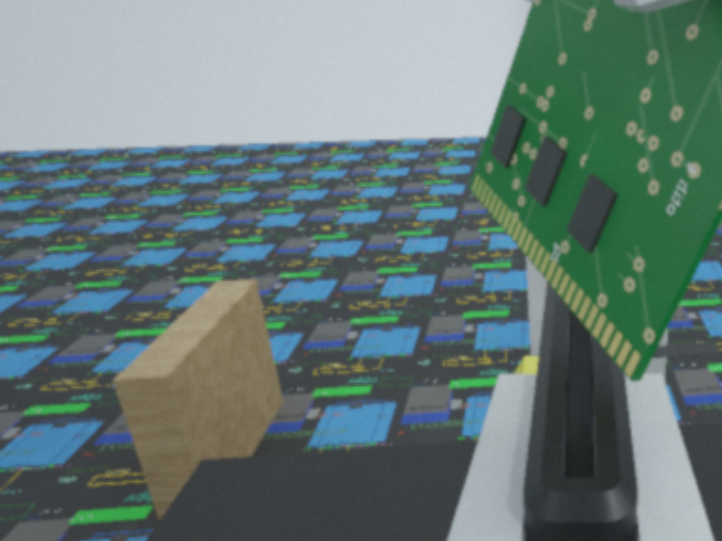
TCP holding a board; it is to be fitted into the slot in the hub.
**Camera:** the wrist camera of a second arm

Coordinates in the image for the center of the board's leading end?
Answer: [537, 266]

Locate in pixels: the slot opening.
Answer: [579, 335]

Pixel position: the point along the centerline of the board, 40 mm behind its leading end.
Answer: [631, 34]

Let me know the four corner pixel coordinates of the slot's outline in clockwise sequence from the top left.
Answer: [571, 257], [588, 257], [594, 475], [564, 475]

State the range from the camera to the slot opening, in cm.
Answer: 9.6 cm

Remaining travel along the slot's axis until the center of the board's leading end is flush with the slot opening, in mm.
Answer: 8.5 mm

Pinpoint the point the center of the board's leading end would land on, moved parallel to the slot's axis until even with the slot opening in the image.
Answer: [538, 311]

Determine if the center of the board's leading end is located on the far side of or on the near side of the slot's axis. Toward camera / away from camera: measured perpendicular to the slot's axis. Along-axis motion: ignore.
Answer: Far side

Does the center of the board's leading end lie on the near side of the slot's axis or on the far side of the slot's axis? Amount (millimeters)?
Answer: Far side, 7.7 mm

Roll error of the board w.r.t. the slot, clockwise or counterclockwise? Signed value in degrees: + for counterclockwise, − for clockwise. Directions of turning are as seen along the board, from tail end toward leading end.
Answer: 34

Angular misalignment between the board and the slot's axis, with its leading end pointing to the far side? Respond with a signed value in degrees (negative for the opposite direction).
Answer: 1

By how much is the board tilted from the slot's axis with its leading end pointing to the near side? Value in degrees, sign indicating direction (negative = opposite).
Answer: -1
